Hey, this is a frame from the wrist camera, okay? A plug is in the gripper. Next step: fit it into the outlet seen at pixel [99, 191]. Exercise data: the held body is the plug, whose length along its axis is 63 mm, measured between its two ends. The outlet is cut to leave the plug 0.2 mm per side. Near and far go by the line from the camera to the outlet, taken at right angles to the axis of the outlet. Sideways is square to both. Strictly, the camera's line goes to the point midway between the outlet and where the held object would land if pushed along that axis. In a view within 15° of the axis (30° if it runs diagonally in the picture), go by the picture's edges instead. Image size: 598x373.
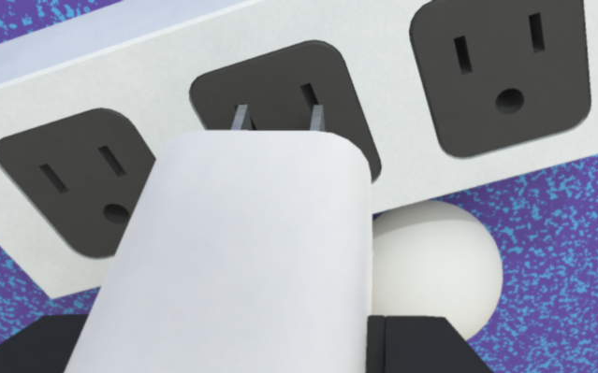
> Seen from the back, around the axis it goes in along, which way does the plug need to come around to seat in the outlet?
Counterclockwise

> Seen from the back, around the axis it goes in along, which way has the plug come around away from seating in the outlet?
Clockwise

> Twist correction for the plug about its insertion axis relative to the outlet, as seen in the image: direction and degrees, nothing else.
counterclockwise 17°

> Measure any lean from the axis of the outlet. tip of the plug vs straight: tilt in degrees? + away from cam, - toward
-5°

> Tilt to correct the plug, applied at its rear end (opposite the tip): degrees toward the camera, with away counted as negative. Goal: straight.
5°

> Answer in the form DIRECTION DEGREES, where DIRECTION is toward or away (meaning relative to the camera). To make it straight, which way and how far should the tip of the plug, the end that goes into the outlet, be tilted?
away 5

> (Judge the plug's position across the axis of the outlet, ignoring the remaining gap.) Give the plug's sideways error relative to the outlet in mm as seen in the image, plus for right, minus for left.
+28 mm

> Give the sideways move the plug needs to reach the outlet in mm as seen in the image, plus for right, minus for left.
-28 mm

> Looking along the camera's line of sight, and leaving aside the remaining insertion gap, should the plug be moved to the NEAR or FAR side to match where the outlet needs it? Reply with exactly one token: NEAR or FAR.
FAR
